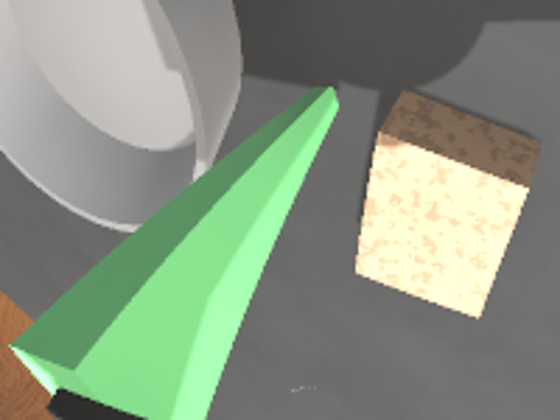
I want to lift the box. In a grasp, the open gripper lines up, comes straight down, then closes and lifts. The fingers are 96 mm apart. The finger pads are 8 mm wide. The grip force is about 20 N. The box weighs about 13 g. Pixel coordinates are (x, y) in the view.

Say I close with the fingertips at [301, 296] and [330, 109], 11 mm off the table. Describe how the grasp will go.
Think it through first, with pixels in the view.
Way in: clear.
Between the pads: nothing. They close 14 mm to the side of it.
Answer: The fingers miss it, and close on air.
